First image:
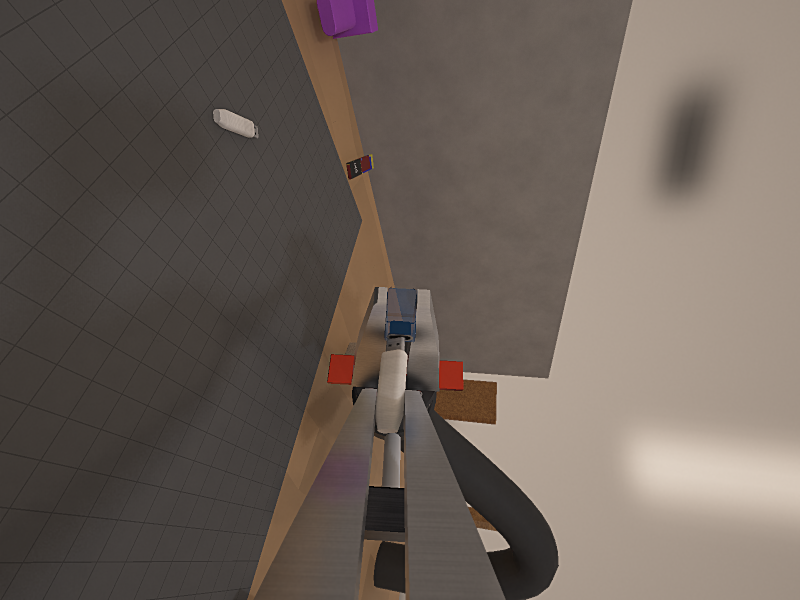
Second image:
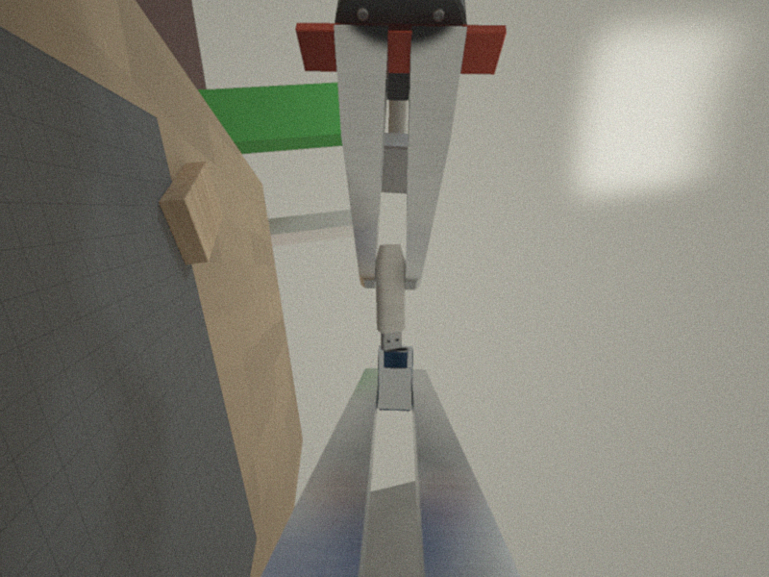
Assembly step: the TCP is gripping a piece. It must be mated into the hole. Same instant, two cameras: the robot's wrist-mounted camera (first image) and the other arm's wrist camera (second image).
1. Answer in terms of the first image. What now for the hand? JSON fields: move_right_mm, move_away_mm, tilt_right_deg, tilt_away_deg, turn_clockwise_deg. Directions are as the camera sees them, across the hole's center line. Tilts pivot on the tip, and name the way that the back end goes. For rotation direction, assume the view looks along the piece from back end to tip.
{"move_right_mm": 1.6, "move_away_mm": -0.7, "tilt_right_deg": 2, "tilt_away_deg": 2, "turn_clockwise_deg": 27}
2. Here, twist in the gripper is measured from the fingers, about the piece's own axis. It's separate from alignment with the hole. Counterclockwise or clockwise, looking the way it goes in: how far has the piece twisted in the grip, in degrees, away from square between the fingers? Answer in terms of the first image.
counterclockwise, 27 degrees
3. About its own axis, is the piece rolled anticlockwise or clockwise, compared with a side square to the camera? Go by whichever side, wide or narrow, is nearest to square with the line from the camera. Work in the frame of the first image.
Anticlockwise
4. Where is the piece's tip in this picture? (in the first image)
(395, 339)
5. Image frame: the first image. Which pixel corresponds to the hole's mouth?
(399, 337)
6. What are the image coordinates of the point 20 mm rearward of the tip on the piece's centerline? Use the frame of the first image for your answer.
(391, 384)
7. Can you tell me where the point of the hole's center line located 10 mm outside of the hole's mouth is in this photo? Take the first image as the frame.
(398, 359)
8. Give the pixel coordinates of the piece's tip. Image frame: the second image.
(391, 348)
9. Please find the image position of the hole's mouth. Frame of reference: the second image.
(395, 349)
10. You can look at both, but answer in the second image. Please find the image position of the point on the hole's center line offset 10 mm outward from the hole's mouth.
(396, 323)
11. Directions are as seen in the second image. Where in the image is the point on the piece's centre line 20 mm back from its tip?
(390, 294)
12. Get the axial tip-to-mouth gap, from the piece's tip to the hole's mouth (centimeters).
0.1
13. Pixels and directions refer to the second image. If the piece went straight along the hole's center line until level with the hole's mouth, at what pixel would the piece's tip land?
(391, 349)
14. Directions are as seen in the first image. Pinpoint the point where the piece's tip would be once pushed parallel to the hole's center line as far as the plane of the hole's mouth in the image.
(396, 338)
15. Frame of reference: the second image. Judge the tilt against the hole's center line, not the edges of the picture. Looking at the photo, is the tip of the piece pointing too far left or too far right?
It's pointing too far right.
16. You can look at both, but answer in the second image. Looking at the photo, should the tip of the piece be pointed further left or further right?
It should be pointed further left.
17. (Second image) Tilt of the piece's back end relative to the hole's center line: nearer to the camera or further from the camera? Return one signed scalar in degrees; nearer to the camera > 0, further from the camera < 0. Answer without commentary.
-2
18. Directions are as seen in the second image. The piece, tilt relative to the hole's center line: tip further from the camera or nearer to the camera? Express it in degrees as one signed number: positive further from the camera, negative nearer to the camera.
-2
